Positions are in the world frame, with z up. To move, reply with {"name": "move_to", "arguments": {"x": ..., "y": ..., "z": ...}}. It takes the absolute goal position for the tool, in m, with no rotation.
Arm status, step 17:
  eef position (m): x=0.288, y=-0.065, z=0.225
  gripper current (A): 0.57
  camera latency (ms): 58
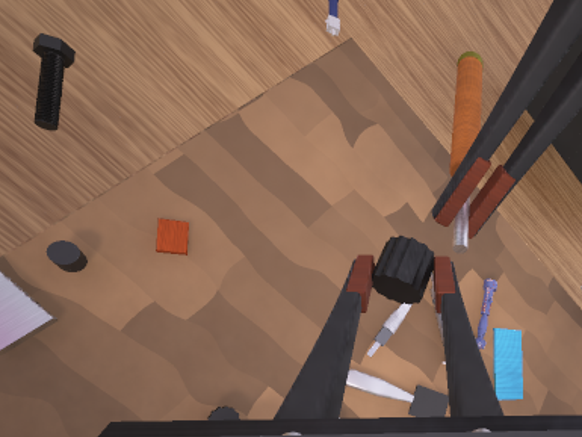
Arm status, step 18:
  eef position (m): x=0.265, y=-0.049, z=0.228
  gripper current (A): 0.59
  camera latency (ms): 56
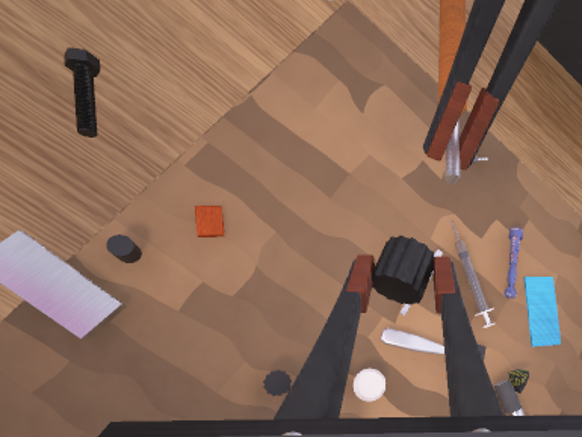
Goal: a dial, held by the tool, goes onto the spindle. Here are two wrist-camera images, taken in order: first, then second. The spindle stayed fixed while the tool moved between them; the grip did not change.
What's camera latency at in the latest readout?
56 ms
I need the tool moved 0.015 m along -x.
{"name": "move_to", "arguments": {"x": 0.250, "y": -0.049, "z": 0.228}}
